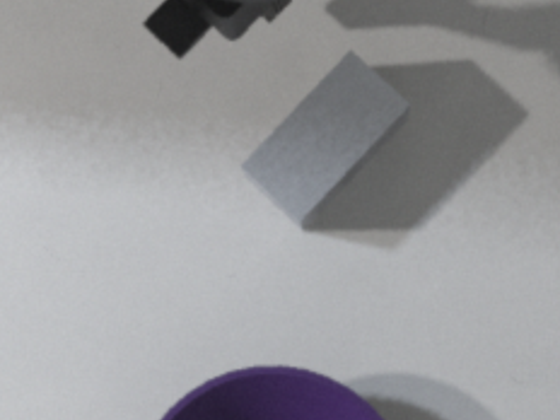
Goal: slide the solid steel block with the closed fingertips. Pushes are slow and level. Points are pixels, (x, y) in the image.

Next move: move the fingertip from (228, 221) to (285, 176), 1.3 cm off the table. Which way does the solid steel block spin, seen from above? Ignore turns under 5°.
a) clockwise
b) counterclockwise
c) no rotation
c
